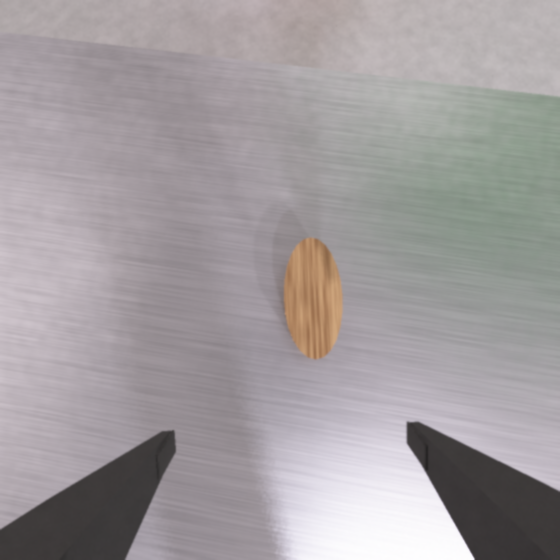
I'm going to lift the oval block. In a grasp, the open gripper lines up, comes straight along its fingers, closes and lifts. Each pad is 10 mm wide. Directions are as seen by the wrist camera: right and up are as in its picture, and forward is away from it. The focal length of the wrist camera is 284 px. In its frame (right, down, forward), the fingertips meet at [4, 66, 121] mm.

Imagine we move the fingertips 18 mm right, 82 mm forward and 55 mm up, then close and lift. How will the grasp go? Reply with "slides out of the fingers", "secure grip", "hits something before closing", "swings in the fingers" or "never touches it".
secure grip
